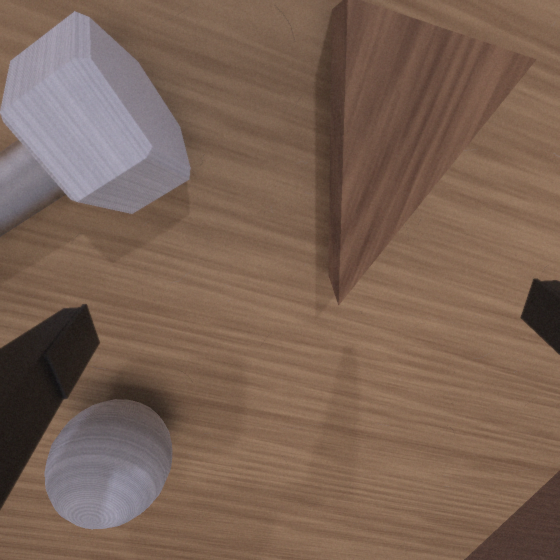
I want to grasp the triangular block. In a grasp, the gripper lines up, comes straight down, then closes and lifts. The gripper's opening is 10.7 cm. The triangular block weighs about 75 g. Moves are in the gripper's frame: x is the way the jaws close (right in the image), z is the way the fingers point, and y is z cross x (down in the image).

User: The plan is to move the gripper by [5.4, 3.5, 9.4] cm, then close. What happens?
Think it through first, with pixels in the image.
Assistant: Open fingertips: [290, 264] and [496, 253]
Their height above the table: 0.9 cm
Way in: clear.
The fingers overlap it by 2.2 cm from their tips.
Width at the pads: 1.0 cm
Once gripped, the pads press on it about 15° from head-on.
Weight: about 75 g
Center of mass: [389, 137], 6.3 cm horizontally from the middle of where it's gripped
The pads can hold that.
Answer: It's held firmly, and lifts cleanly.
